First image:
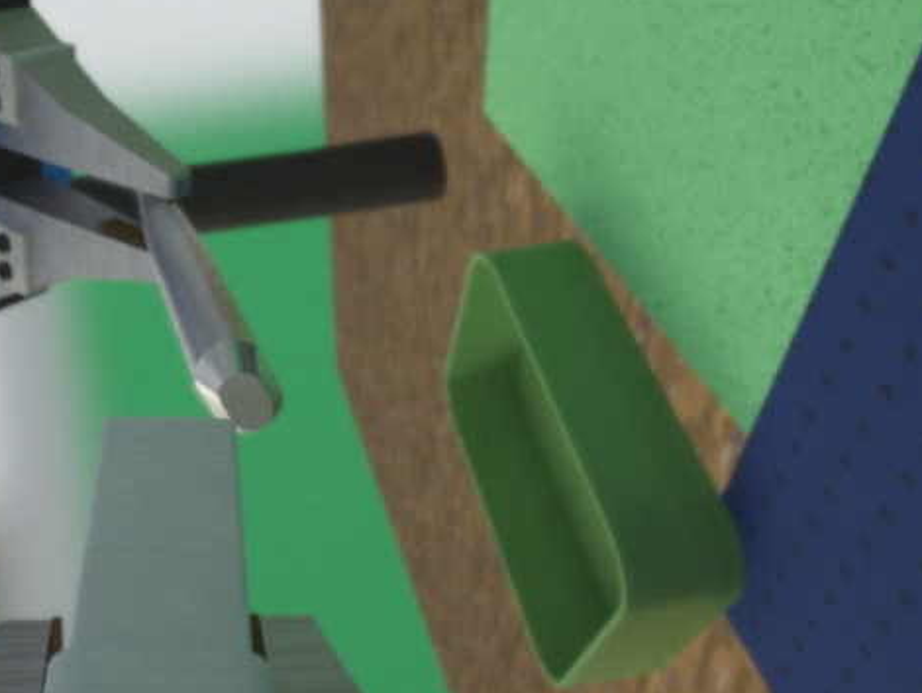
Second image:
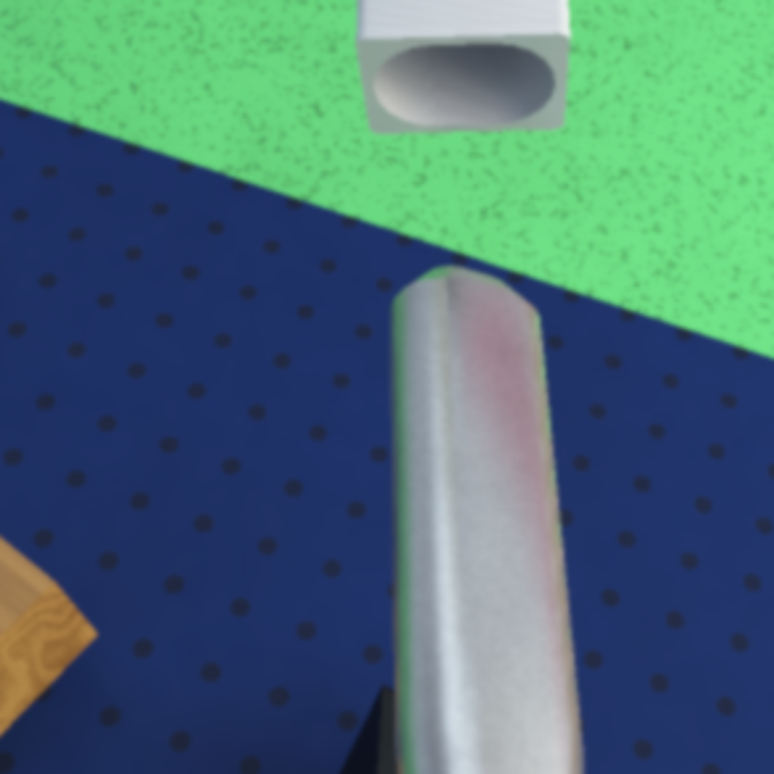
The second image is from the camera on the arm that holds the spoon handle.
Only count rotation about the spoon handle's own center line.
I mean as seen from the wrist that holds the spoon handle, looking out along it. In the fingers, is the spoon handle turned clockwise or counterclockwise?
Clockwise

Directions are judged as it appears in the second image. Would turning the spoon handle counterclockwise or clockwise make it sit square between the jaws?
Counterclockwise
